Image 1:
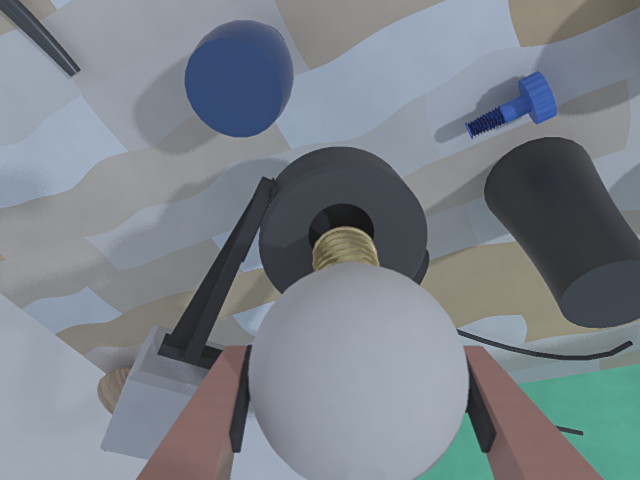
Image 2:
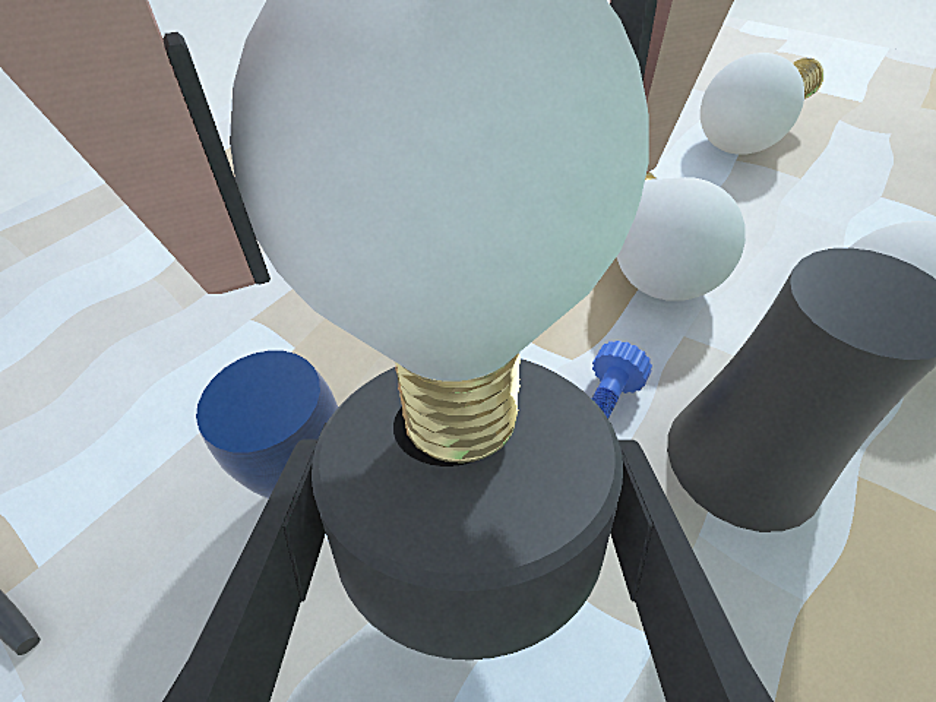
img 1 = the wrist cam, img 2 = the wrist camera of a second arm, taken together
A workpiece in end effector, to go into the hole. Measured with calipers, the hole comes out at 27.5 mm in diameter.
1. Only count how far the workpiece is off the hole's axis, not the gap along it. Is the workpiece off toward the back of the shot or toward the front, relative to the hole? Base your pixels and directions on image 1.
Toward the back

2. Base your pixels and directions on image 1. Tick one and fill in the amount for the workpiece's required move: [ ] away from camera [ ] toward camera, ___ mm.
Toward camera, 5.5 mm

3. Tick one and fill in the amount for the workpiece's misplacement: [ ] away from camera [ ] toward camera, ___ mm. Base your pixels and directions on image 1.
Away from camera, 5.5 mm

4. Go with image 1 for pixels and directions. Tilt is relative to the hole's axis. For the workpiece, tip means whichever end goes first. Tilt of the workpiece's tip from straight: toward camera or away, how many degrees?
Toward, 3.9°

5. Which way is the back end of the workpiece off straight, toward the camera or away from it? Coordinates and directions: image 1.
Away from the camera, by 3.9°.

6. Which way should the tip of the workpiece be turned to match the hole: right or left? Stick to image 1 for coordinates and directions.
Left

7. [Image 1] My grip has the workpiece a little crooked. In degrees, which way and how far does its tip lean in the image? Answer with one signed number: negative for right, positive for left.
-4.7°

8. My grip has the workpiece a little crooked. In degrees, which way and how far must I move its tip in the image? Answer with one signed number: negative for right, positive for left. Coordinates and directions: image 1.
4.7°
